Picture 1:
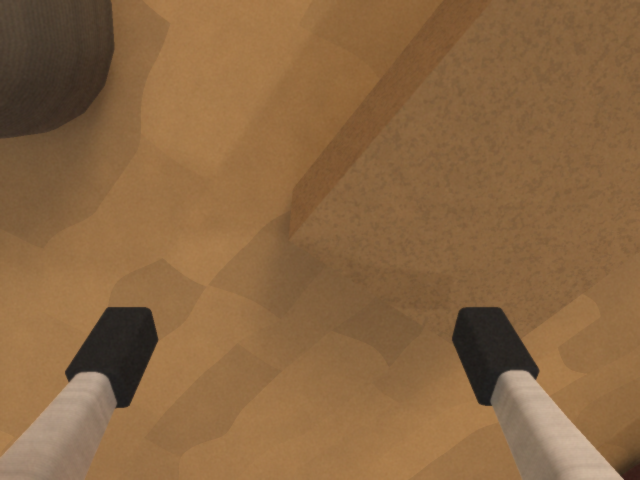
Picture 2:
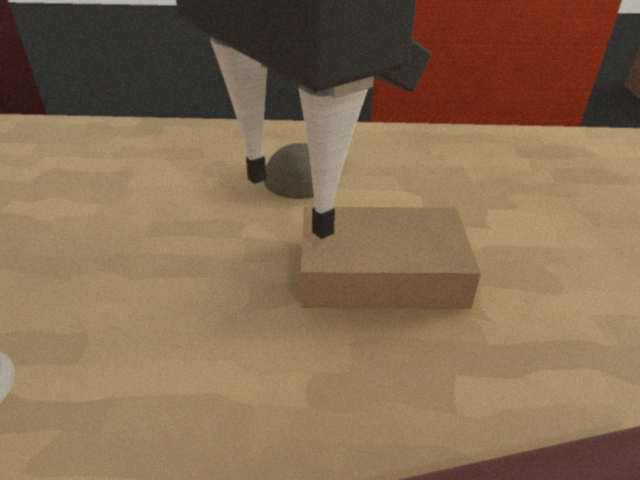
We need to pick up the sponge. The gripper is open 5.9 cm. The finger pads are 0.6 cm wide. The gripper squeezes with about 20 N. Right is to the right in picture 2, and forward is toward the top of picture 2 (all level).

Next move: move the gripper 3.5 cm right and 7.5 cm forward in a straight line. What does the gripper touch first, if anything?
Nothing
